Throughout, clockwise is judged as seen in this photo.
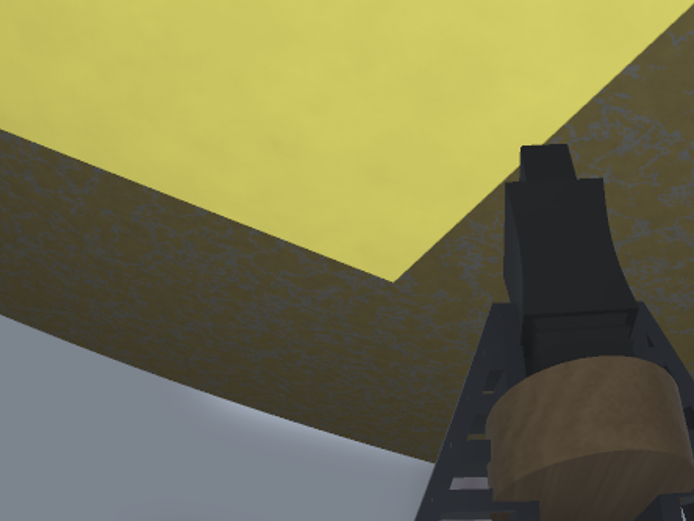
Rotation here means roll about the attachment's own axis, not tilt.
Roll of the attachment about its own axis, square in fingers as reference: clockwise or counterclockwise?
Counterclockwise
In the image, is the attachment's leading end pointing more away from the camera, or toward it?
Away
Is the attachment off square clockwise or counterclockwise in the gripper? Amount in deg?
6° counterclockwise
